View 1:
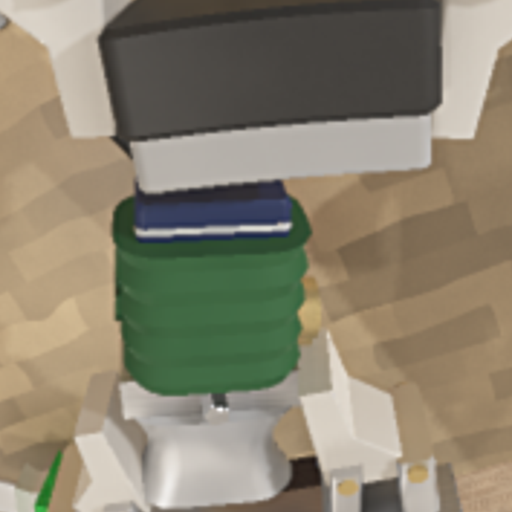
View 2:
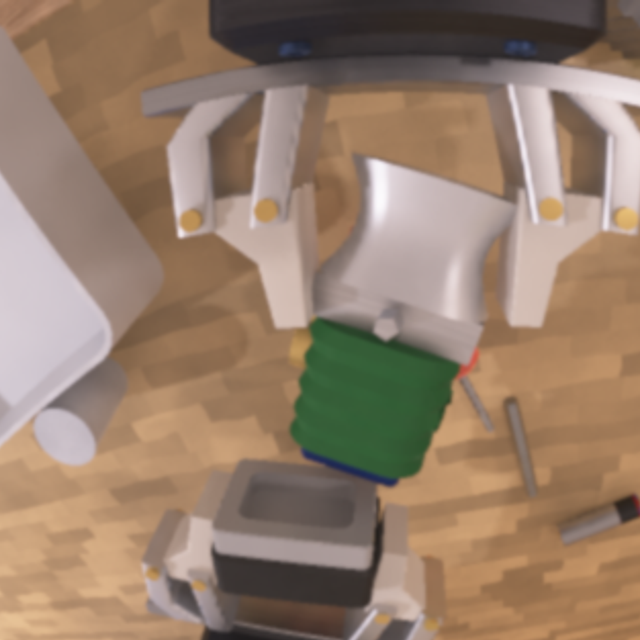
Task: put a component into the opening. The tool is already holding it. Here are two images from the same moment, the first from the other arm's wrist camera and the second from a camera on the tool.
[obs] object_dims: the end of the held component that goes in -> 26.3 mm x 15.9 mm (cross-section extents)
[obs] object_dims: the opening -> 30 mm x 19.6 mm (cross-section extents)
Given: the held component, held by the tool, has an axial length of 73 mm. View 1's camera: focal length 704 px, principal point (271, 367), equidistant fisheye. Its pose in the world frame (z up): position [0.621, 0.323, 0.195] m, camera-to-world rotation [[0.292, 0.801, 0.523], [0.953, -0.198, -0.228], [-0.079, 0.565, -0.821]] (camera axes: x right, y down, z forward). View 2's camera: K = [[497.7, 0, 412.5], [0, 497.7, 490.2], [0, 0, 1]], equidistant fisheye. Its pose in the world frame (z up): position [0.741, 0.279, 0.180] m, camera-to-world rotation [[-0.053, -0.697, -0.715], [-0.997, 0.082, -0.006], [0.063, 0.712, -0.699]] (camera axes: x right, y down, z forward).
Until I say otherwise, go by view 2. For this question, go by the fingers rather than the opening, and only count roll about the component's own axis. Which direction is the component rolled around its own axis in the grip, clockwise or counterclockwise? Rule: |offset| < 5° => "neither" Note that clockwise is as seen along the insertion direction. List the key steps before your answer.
Across its tip, its midline runs from (309, 442) to (399, 472)
Square in the fingers, that would run from (308, 446) to (399, 467)
So it's rolled about 10° clockwise
So: Clockwise
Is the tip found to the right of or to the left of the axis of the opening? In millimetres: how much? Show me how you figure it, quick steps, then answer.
Tip at (354, 457), opening at (299, 498)
Gap along the axis ≈ 9.6 mm
Pushed straight in, it lands at (351, 484)
Its miss has a component of 52.2 px right
Scale that way ≈ 3.69 px/mm
Offset = 52.2 / 3.69 = 14.1 mm
So: Right, 14.1 mm
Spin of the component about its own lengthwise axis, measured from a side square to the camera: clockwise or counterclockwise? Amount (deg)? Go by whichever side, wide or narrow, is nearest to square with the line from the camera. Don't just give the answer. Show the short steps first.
Across its tip, its midline runs from (309, 442) to (399, 472)
Square to the camera, that would run from (308, 444) to (399, 469)
So it's rolled about 5° clockwise
So: Clockwise, 5°
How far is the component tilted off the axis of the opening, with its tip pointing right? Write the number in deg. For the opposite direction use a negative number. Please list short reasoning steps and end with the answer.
Tip at (354, 457)
50 mm back along its center line: (408, 276)
If it were straight, that would be at (373, 270)
The difference has a component of 35.2 px right
At about 4.66 px/mm, that's 35.2 / 4.66 = 7.6 mm
Its tail end leans asin(7.6 / 50) = 9° that way, so its tip points left
So: -9
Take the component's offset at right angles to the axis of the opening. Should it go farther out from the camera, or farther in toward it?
Farther in toward the camera, 6.5 mm.
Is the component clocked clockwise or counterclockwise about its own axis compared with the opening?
Clockwise
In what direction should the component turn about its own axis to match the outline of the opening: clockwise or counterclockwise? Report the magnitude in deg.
Counterclockwise, 10°
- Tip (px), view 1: (210, 182)
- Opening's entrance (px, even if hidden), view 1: (283, 140)
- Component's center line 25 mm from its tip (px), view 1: (209, 301)
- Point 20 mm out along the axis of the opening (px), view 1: (294, 250)
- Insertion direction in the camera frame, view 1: [-0.10, -0.77, -0.63]
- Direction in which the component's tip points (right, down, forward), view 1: [0.05, -0.77, -0.63]
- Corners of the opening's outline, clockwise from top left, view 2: (253, 470), (358, 481), (352, 530), (235, 517)
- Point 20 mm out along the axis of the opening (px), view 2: (299, 435)
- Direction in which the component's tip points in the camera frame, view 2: [-0.29, 0.74, 0.61]
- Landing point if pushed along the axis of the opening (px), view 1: (202, 131)
